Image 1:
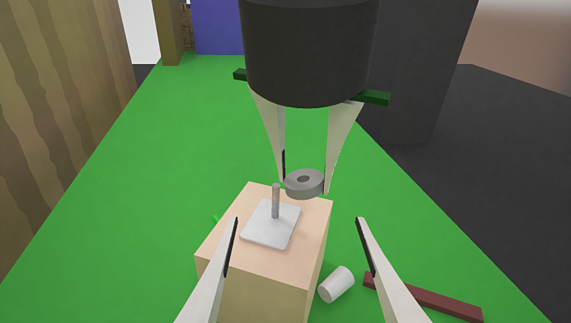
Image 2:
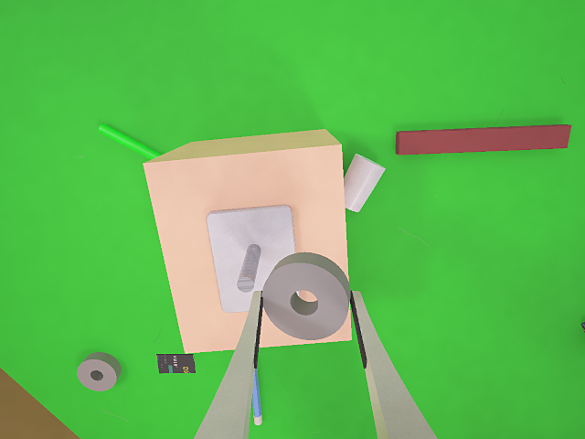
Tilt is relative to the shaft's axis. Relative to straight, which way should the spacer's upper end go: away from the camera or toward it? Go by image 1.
Its upper end should go toward the camera.

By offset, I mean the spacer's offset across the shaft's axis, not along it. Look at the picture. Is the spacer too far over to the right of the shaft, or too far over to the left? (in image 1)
right

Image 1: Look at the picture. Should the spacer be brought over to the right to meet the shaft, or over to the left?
left

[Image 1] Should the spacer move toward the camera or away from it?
away

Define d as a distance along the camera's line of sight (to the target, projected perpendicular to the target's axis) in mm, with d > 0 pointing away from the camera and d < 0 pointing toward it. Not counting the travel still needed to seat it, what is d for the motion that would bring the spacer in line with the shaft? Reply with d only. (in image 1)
9.9

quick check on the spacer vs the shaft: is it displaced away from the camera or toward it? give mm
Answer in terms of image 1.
toward the camera, 9.9 mm

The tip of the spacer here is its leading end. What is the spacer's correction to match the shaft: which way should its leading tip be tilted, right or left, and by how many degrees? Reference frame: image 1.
Left, 12.7 degrees
